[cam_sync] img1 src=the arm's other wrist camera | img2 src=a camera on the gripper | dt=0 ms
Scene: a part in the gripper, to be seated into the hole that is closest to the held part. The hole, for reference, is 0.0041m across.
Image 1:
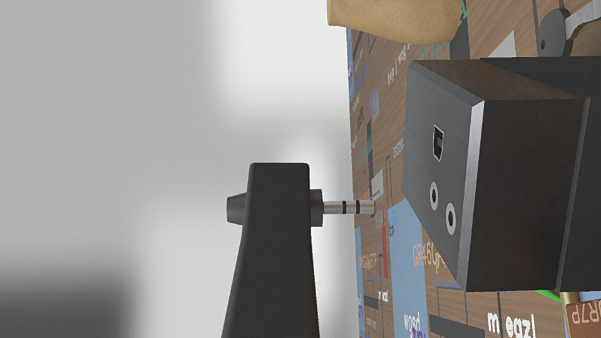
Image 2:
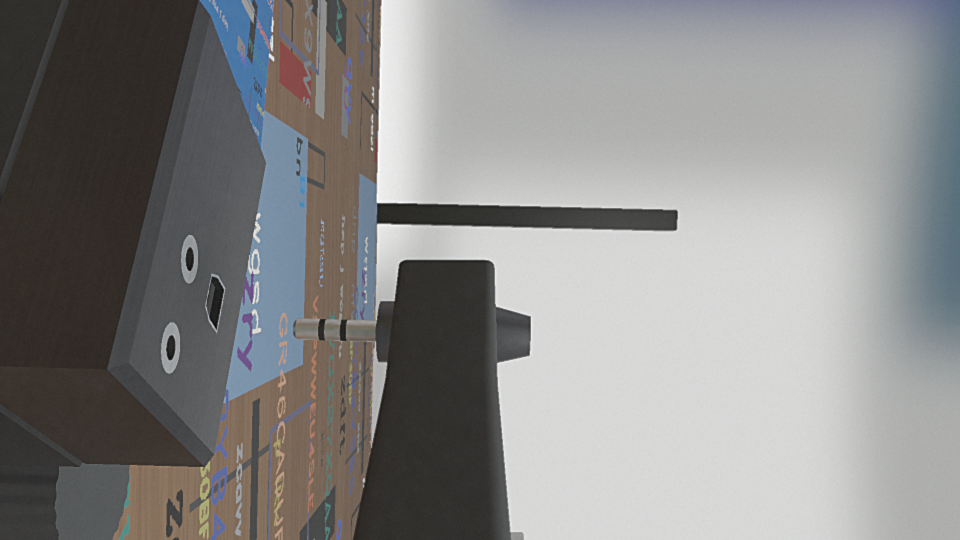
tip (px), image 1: [375, 206]
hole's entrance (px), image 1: [450, 218]
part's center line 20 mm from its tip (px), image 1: [298, 208]
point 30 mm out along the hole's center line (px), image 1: [334, 221]
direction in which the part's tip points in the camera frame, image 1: [1.00, -0.02, 0.04]
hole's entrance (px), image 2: [170, 347]
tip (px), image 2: [294, 328]
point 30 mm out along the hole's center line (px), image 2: [358, 352]
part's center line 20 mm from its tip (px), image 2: [416, 332]
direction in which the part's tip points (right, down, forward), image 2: [-1.00, -0.03, 0.01]
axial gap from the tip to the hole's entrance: 18.8 mm
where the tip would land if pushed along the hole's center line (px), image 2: [179, 325]
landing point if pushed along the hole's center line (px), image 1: [446, 205]
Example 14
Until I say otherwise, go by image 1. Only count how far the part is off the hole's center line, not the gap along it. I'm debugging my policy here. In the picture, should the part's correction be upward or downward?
Downward
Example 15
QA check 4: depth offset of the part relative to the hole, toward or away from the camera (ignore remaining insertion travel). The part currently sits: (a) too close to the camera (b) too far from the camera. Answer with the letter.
b
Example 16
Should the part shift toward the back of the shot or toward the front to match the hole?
Toward the front
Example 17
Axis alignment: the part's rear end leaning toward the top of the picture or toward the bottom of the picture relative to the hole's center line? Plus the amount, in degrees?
0°
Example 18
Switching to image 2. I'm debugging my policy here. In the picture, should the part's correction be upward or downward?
Downward
